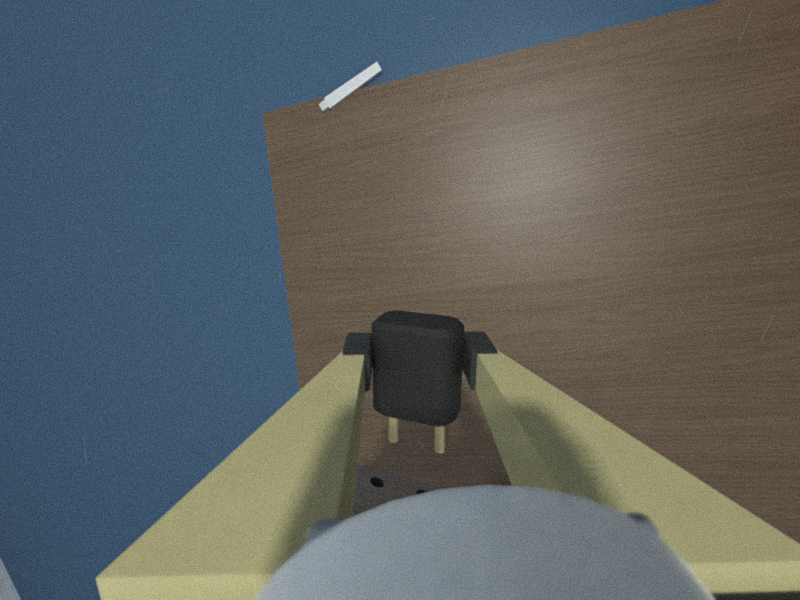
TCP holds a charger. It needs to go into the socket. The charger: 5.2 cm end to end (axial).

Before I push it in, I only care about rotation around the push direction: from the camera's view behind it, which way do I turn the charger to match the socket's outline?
Counterclockwise
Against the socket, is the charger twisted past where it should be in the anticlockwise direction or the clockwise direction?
clockwise
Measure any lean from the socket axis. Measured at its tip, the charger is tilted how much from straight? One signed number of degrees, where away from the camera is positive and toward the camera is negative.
+6.4°
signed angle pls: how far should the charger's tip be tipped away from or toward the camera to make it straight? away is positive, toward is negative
-6.4°
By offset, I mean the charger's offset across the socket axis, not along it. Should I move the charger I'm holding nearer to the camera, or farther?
I should move it nearer.
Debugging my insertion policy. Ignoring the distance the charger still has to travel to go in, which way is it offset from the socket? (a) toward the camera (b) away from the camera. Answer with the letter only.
b
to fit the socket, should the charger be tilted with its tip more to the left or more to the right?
left
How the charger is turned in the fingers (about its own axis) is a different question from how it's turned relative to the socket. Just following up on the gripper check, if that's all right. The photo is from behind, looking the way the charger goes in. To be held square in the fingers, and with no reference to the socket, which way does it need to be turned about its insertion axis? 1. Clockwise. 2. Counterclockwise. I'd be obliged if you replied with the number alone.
2
